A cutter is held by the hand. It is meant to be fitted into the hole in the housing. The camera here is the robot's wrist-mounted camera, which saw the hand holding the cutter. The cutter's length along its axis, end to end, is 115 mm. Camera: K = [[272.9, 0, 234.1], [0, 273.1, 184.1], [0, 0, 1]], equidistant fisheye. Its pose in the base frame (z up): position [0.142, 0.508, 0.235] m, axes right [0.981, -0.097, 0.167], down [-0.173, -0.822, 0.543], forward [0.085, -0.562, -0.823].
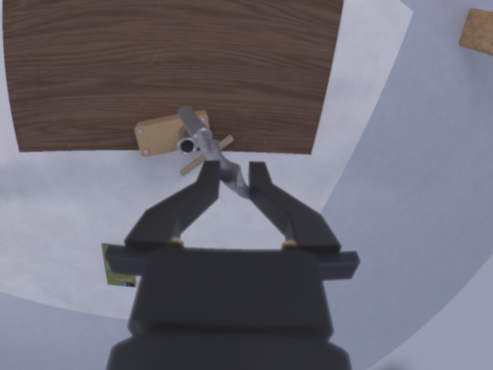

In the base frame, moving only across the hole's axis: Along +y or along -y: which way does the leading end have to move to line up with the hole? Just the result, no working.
-y
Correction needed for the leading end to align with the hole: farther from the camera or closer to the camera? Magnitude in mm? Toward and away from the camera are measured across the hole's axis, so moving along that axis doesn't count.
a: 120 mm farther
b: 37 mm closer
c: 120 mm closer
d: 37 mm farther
d
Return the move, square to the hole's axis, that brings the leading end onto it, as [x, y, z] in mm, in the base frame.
[-3.8, -36.5, 0.0]
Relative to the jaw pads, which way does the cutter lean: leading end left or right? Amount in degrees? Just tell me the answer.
left, 24 degrees
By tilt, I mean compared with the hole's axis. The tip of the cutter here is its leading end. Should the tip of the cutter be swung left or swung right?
It should be swung right.
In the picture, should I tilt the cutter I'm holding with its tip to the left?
No
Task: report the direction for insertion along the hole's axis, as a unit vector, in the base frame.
[0.00, 0.00, -1.00]
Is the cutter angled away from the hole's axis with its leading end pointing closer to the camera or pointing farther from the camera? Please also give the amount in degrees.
closer, 1 degree
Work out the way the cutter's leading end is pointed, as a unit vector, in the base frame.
[-0.23, 0.06, -0.97]
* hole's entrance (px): [187, 147]
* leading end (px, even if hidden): [184, 112]
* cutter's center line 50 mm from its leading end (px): [202, 136]
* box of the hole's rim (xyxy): [180, 140, 194, 153]
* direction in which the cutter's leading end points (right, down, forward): [-0.39, -0.53, 0.75]
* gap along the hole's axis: 12 mm
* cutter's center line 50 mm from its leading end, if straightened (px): [184, 136]
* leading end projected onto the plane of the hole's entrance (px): [184, 108]
